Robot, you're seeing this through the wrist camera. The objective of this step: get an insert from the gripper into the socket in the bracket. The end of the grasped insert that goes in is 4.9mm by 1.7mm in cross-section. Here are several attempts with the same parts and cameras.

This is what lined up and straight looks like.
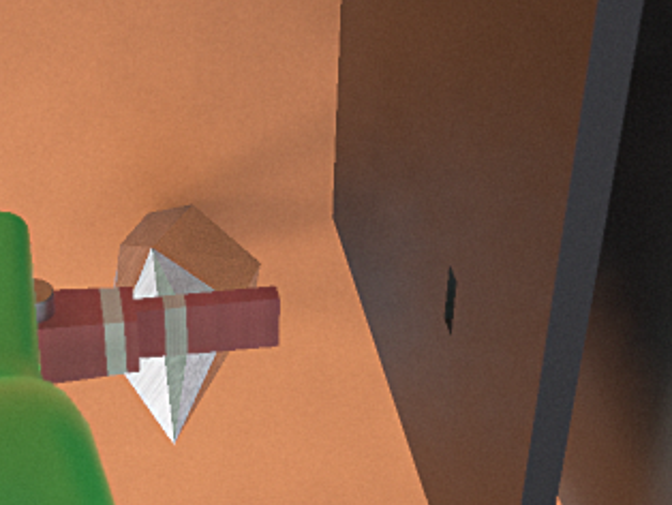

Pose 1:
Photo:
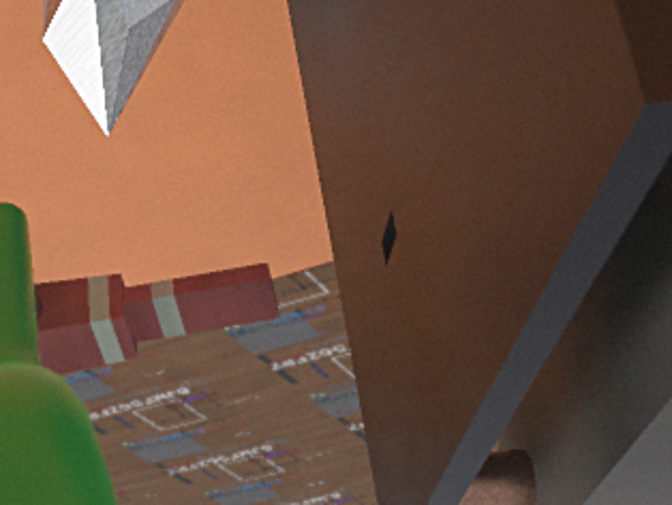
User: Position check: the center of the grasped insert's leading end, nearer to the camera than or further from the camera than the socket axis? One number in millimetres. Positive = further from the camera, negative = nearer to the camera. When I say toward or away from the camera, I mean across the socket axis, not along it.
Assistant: -2

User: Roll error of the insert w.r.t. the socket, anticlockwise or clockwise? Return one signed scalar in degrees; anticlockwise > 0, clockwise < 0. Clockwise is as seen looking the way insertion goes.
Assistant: 15

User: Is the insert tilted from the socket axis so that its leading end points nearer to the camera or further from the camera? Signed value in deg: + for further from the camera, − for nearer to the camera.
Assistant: -10
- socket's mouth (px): [388, 238]

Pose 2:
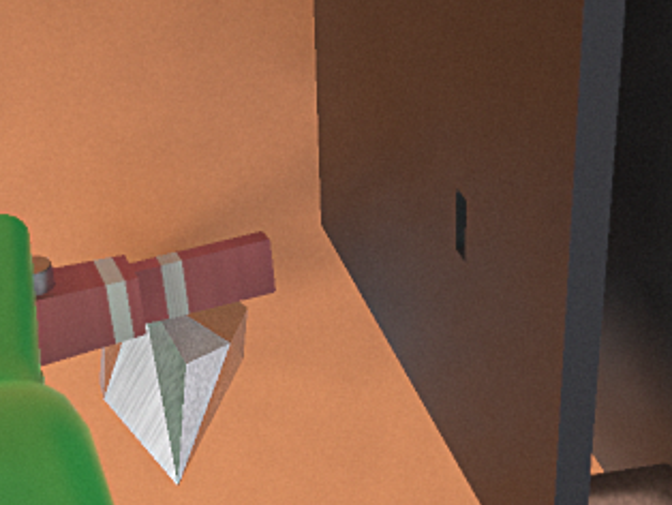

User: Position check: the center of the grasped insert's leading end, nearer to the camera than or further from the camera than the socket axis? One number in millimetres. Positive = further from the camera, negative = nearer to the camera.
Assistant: 4

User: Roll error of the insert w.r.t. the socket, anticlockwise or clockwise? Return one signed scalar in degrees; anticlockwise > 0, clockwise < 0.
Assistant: 3

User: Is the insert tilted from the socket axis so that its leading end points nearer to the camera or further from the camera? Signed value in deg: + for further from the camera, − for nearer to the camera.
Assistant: 3
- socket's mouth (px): [460, 224]

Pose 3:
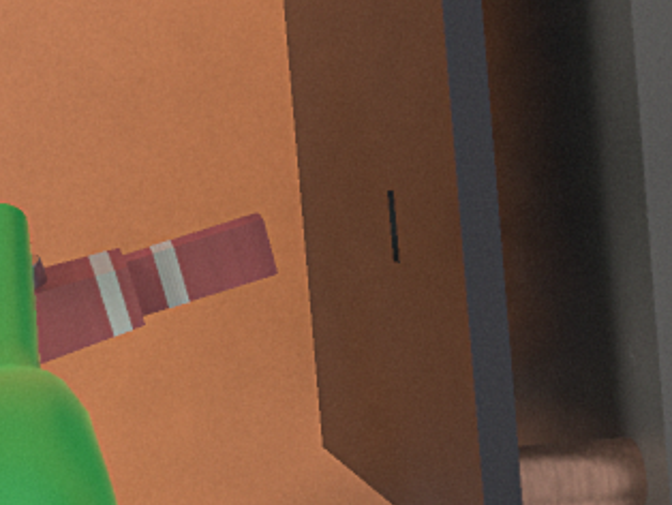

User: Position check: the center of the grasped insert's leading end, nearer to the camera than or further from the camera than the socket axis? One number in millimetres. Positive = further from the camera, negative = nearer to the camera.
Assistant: 3

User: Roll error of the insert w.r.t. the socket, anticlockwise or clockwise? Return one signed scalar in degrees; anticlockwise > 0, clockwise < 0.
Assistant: -20

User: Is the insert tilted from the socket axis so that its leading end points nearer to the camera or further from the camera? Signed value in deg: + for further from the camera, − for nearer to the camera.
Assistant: 0
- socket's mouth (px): [393, 226]

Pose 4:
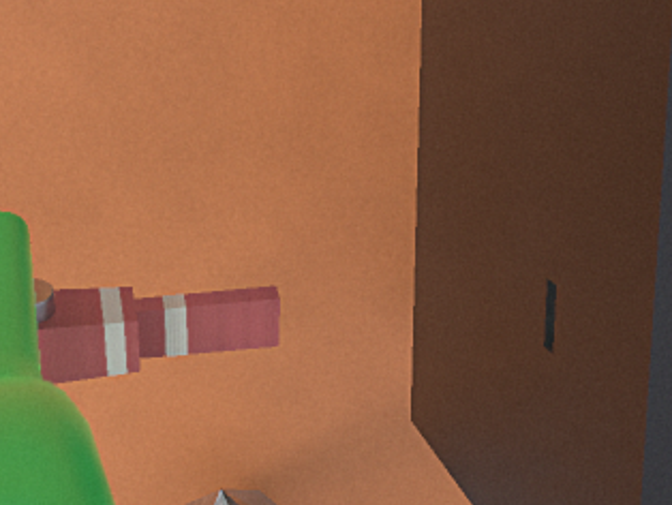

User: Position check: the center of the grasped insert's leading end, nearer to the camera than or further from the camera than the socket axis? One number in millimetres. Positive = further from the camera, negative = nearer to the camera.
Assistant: 1

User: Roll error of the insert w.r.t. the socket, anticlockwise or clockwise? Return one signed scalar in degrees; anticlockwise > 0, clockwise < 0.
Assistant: -24

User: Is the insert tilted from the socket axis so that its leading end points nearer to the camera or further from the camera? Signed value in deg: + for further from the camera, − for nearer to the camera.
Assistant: -1
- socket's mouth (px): [550, 316]

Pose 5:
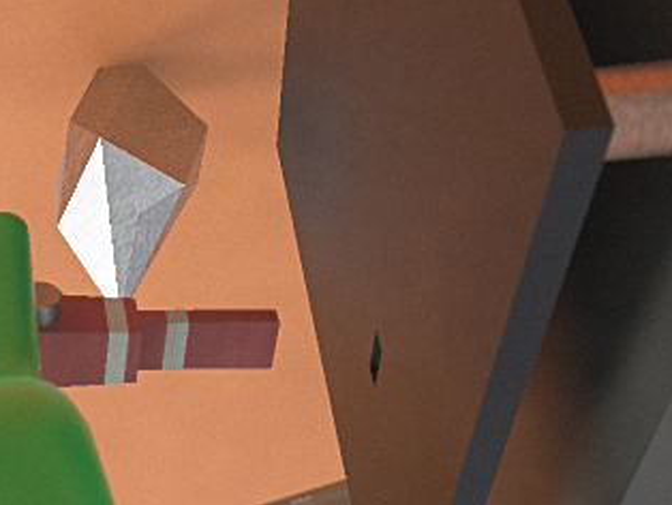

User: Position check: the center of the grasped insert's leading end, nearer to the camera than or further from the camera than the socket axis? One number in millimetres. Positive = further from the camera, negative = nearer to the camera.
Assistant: -4

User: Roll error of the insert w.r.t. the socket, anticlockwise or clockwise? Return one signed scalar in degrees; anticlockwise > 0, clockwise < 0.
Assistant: 16

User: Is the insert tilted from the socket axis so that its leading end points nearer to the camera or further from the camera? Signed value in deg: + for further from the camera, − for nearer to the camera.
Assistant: 6
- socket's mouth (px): [375, 359]
